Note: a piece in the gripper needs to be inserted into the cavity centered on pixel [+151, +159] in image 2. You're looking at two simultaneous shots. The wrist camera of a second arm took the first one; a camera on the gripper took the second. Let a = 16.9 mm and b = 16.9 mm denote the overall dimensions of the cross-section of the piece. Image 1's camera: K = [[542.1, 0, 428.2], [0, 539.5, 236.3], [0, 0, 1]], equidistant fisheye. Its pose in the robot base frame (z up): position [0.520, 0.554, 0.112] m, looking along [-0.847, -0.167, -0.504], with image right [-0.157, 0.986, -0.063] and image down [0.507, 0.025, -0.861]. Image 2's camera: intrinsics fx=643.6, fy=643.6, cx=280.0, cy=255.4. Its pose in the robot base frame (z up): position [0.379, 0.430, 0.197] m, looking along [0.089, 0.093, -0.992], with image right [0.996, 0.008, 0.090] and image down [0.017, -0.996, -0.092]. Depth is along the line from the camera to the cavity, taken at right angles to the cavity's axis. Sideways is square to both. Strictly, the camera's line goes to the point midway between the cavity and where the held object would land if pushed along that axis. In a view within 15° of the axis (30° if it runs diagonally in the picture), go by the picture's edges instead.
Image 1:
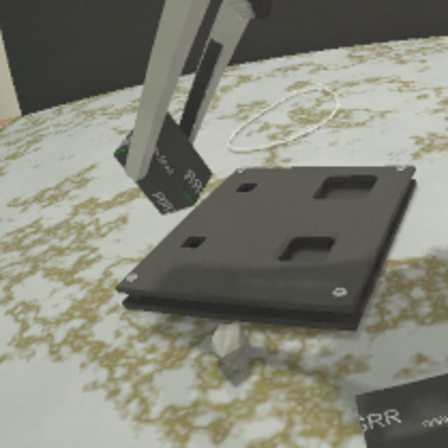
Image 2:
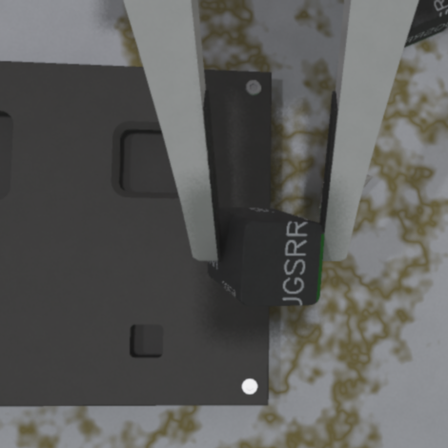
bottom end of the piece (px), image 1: (187, 193)
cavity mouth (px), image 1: (306, 245)
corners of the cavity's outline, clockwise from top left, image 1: (293, 233), (337, 234), (321, 260), (275, 258)
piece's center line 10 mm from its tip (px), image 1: (170, 171)
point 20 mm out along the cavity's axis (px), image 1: (297, 199)
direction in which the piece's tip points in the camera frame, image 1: [0.35, 0.67, 0.65]
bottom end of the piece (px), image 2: (243, 243)
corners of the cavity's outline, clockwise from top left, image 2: (119, 127), (184, 129), (183, 192), (117, 190)
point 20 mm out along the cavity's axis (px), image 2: (143, 141)
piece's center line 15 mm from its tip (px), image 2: (264, 254)
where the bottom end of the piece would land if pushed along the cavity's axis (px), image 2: (239, 256)
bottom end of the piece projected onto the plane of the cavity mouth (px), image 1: (213, 280)
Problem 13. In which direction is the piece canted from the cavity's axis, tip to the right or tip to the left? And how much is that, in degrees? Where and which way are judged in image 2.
15° left
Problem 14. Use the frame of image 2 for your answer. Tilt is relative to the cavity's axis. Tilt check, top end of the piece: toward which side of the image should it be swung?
Left
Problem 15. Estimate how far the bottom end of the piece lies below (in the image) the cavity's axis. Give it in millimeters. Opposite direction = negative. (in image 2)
+28.0
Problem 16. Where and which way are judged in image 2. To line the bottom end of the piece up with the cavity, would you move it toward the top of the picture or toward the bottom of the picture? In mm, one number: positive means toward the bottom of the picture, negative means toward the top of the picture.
-28.0
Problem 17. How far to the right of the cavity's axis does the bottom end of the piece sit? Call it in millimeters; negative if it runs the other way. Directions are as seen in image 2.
+25.7
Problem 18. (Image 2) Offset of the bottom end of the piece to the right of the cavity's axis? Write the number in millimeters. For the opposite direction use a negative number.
+25.7
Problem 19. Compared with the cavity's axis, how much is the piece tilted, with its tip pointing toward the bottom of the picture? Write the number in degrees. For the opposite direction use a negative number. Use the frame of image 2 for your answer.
-15
